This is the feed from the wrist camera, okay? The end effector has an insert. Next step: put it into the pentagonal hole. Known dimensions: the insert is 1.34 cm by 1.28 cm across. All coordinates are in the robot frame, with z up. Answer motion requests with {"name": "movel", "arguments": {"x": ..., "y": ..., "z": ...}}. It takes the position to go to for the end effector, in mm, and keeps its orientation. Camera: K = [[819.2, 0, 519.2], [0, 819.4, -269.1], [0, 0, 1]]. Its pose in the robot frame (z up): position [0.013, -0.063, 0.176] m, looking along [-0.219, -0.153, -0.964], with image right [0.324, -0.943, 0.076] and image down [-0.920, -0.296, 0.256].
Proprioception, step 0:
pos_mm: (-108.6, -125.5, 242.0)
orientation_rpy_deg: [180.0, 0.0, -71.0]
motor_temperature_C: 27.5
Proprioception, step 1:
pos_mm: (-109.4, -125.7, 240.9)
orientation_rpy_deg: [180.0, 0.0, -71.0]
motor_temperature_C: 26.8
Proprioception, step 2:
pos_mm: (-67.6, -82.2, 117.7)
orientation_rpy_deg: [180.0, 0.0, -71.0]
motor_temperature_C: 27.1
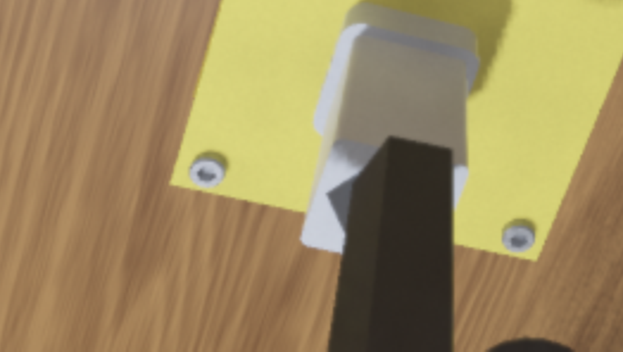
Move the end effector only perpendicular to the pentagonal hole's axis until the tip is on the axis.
{"name": "movel", "arguments": {"x": -77.2, "y": -81.5, "z": 117.7}}
